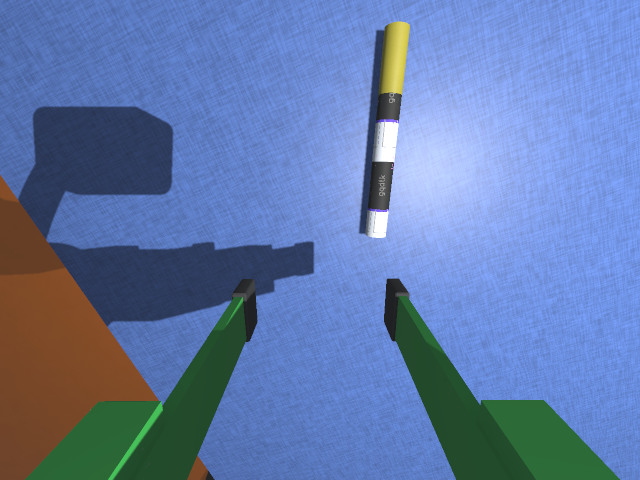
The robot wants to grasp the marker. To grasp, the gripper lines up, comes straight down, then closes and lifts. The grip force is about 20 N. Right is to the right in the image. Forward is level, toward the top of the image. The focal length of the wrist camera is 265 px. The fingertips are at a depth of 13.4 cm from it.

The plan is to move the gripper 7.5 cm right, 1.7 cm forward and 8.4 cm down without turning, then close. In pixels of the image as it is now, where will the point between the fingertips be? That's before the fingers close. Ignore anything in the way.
(415, 230)

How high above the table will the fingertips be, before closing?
0.7 cm

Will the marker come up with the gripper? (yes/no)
no

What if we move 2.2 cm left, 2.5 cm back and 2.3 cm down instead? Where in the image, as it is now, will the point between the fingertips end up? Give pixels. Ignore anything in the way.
(285, 319)

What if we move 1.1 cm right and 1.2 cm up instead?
(345, 314)

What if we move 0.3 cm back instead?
(320, 305)

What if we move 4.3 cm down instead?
(320, 269)
